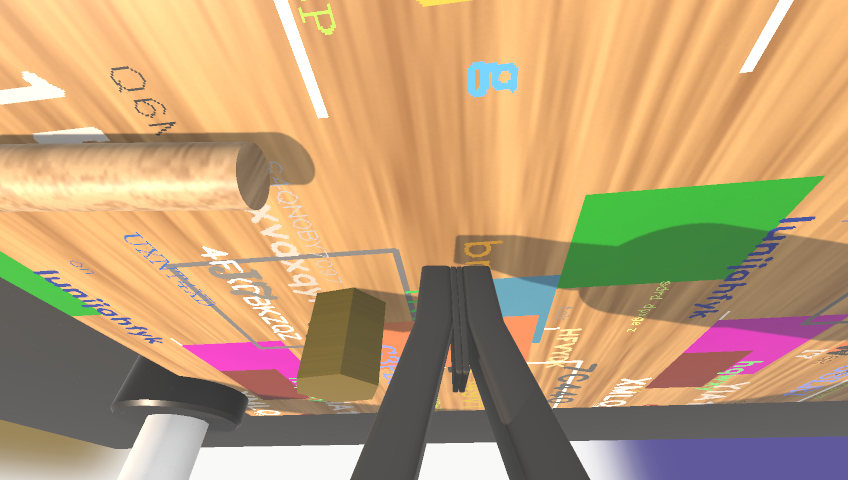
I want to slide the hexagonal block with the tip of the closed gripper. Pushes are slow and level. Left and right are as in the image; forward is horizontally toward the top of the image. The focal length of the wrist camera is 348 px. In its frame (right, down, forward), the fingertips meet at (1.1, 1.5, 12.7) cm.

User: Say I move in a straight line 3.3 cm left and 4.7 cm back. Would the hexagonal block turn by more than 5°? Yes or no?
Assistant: Yes
